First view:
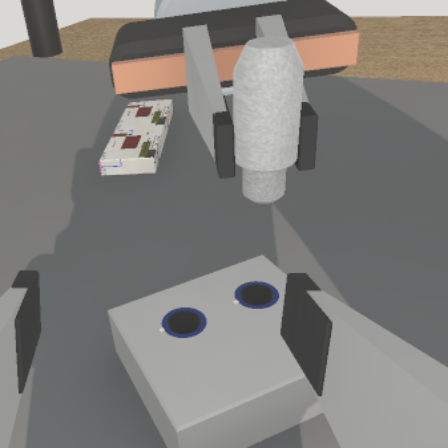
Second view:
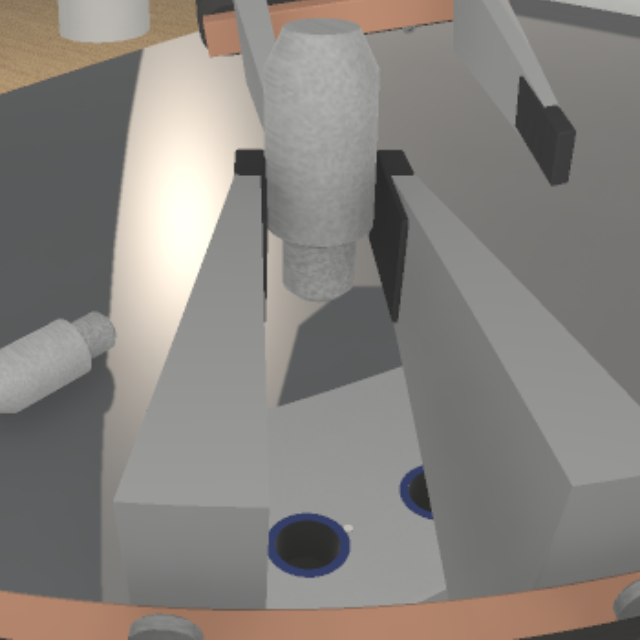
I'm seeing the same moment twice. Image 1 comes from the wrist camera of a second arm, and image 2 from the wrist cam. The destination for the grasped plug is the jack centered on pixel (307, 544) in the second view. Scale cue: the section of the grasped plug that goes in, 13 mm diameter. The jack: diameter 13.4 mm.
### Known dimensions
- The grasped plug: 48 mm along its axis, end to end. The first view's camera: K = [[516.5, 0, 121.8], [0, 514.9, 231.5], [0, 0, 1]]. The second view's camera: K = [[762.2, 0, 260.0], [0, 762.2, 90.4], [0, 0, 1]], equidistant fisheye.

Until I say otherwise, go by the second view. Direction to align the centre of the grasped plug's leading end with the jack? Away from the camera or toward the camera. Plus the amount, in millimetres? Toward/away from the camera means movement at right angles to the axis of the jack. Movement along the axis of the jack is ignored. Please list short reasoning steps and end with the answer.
The second view: lower end at (318, 288), jack at (307, 544)
The first view: lower end at (263, 196), jack at (256, 294)
Let g be the gap along the axis, d the offset away from the second view's camera, and s the offset to the right in the second view
s ≈ -1.8 mm
In the second view it looks 46.0 mm out along the axis: 0.6 g + 0.8 d + 0.01 s = 46.0
In the first view it looks 31.5 mm out along the axis: 0.77 g - 0.64 d - 0.02 s = 31.5
Solving: g = 54.6 mm, d = 16.6 mm
Final answer: 16.6 mm toward
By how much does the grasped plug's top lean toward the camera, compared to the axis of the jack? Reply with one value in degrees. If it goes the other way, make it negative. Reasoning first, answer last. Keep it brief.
If it were straight, the grasped plug would be seen about 56° from end-on
It's seen about 58° from end-on
Its top leans 58 - 56 = 2° away from the camera, so its lower end points toward the camera
Final answer: -2
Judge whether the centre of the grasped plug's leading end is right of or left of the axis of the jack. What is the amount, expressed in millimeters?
1.8 mm left
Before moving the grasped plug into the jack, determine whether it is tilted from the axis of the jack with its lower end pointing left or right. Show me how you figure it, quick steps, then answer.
Lower end at (318, 288)
30 mm back along its center line: (320, 134)
If it were straight, that would be at (326, 136)
The difference has a component of 5.6 px left
At about 6.05 px/mm, that's 5.6 / 6.05 = 0.9 mm
Its top leans asin(0.9 / 30) = 2° that way, so its lower end points right
Final answer: right
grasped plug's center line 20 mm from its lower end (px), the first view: (265, 139)
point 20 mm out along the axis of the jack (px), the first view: (256, 254)
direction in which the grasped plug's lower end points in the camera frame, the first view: [0.12, 0.83, 0.55]
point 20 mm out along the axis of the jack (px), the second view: (313, 483)
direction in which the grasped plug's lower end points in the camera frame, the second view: [0.01, 0.95, 0.30]
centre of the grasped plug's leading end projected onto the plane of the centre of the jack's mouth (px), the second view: (304, 486)
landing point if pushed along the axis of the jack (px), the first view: (263, 322)
